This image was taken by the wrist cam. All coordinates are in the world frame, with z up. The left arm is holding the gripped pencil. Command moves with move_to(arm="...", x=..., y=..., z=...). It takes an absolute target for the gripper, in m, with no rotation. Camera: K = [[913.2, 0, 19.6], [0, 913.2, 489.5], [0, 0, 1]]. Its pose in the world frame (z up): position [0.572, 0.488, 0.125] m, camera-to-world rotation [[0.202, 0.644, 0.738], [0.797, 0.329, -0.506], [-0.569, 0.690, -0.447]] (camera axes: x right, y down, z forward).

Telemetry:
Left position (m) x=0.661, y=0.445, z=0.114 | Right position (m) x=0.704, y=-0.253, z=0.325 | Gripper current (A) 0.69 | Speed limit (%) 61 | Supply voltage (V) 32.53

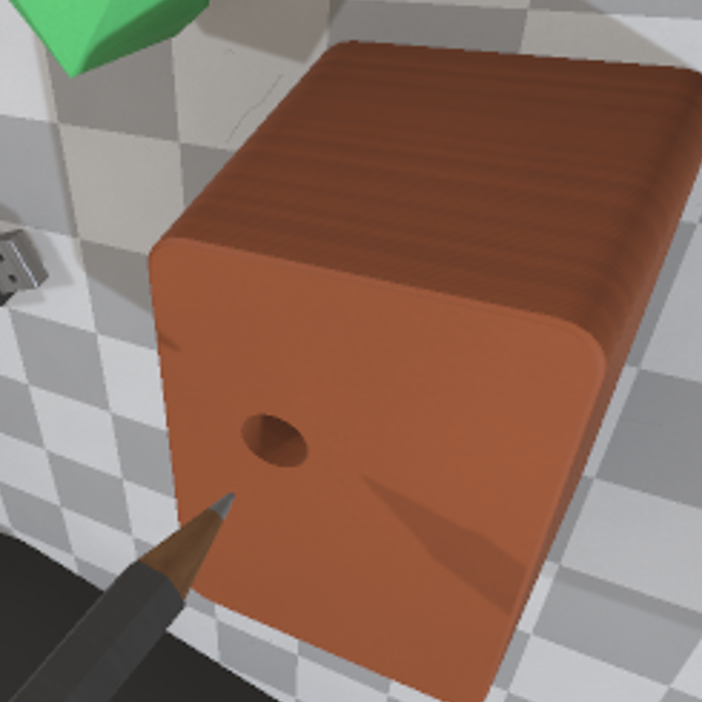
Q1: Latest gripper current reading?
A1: 0.69 A
